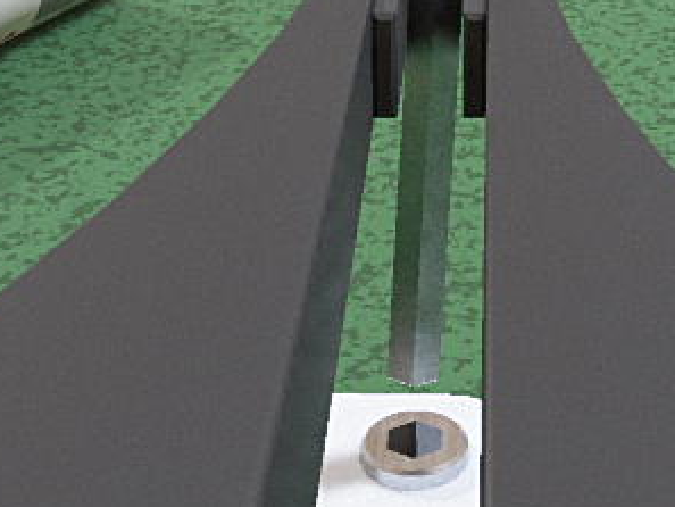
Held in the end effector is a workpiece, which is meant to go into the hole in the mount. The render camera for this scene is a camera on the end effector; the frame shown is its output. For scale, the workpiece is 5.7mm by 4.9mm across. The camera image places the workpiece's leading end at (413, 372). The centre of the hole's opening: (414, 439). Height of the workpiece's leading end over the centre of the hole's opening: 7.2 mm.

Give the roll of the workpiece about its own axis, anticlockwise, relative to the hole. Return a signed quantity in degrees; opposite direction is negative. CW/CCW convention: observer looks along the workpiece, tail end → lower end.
0
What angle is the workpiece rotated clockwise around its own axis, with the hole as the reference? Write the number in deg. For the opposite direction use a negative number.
0
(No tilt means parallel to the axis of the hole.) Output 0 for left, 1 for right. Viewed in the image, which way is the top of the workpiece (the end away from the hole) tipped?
1
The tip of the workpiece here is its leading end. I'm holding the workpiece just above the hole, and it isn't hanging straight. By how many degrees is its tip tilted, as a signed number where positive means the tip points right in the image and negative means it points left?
-4°
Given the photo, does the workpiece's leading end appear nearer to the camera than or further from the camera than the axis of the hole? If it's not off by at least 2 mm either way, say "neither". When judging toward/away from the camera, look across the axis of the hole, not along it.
neither
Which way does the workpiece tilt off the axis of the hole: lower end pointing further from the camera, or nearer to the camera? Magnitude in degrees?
0°
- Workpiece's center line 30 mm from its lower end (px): (431, 79)
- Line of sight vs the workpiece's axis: 58°
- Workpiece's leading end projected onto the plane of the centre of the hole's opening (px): (414, 439)
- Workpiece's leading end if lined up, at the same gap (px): (413, 371)
